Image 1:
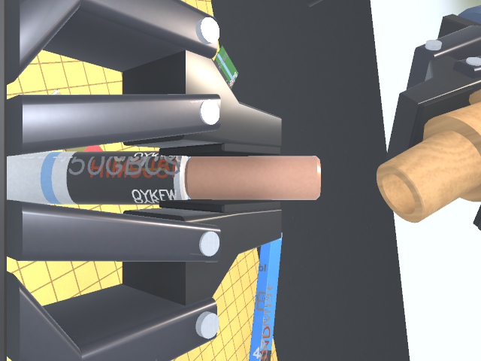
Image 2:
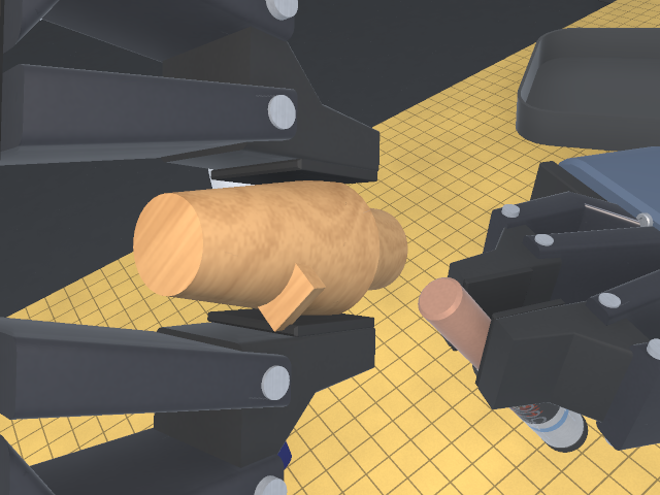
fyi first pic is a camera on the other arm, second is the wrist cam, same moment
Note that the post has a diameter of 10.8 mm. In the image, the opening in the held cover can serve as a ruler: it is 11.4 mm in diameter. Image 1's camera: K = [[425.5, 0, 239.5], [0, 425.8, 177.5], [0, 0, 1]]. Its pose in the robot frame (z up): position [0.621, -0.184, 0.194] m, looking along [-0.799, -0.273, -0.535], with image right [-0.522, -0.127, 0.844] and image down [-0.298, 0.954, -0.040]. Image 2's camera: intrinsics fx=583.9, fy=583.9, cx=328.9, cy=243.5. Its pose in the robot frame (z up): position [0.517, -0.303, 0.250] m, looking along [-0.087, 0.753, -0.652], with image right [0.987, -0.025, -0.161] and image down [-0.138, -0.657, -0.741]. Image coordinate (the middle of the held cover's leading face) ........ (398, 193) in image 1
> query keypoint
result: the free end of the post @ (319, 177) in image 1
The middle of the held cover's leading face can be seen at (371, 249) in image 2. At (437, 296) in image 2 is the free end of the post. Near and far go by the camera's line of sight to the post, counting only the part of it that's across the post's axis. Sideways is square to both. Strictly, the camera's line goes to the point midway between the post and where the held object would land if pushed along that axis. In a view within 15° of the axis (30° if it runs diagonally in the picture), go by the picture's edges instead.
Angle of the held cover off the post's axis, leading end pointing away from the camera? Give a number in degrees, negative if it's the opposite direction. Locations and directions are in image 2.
26
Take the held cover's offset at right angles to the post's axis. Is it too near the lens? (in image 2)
No
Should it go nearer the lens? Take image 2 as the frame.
Yes
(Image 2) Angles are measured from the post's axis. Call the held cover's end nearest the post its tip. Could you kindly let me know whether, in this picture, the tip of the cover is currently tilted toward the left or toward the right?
The tip is tilted toward the right.
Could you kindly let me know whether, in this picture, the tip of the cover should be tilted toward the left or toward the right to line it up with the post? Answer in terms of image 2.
The tip should be tilted toward the left.
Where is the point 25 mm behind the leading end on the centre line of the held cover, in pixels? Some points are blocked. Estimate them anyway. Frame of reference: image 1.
(474, 148)
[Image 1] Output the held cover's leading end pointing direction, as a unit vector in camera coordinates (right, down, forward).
[-0.87, 0.46, -0.20]
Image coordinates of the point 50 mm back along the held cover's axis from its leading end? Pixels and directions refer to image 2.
(184, 245)
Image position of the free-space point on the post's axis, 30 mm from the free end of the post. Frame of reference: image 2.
(364, 218)
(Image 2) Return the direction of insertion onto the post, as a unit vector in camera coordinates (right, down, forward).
[0.57, 0.54, 0.62]
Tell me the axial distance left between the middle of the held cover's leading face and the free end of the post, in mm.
19 mm
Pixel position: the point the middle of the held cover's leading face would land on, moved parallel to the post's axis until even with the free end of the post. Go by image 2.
(417, 295)
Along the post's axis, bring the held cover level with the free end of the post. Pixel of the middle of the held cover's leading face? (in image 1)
(318, 193)
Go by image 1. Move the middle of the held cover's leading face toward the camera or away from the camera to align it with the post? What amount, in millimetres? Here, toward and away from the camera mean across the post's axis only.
toward, 4 mm
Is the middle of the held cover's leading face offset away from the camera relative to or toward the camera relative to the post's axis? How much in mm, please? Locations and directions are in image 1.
away, 4 mm
